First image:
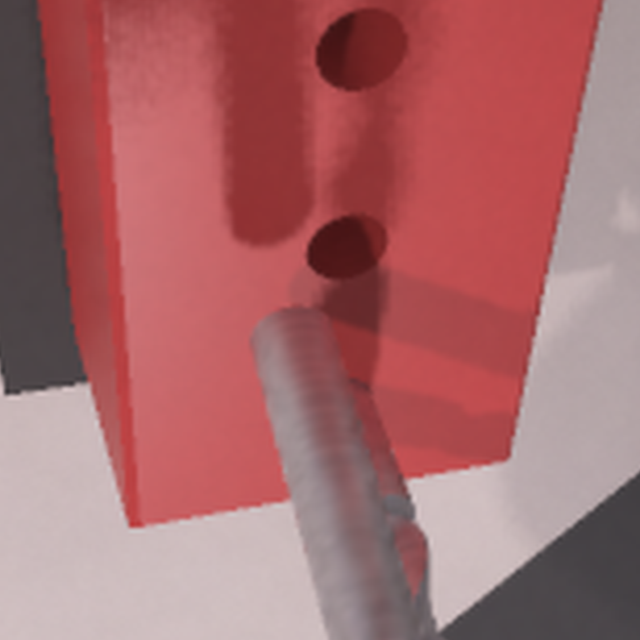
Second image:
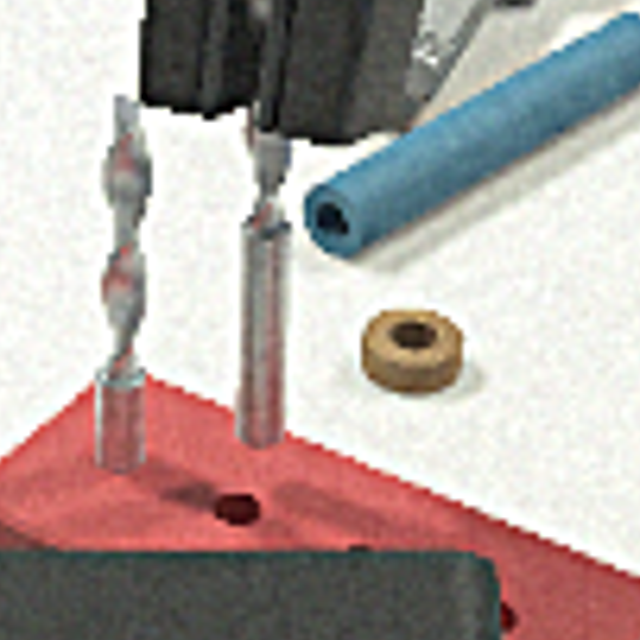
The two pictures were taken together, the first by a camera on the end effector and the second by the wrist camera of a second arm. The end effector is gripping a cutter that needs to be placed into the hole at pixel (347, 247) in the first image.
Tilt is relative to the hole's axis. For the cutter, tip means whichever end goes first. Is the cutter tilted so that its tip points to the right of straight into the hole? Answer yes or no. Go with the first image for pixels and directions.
yes
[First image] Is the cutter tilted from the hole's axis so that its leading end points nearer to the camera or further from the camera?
Nearer
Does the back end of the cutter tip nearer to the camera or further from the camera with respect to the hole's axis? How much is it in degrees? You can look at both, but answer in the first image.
Further, 2°
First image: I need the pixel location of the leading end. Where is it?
[289, 329]
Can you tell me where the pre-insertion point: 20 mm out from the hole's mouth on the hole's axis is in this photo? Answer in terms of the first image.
[427, 446]
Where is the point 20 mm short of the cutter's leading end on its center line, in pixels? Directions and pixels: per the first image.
[352, 554]
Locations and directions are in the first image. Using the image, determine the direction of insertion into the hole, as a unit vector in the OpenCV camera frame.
[-0.31, -0.81, 0.50]
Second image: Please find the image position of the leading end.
[260, 438]
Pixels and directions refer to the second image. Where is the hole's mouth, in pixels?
[237, 509]
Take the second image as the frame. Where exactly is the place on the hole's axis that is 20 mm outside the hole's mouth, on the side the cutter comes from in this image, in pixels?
[245, 373]
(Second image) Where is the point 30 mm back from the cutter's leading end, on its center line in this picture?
[266, 219]
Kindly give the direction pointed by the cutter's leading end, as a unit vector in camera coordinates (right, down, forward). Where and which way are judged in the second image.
[-0.01, 0.84, 0.55]
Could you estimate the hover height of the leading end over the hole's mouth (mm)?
6.4 mm
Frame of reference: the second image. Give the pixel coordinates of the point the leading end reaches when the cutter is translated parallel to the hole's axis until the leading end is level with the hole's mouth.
[257, 480]
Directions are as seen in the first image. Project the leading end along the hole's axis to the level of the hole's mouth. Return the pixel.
[267, 268]
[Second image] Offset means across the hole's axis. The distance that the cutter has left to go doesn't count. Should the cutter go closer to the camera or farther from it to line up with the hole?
Closer
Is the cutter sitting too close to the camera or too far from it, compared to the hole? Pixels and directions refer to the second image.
Too far
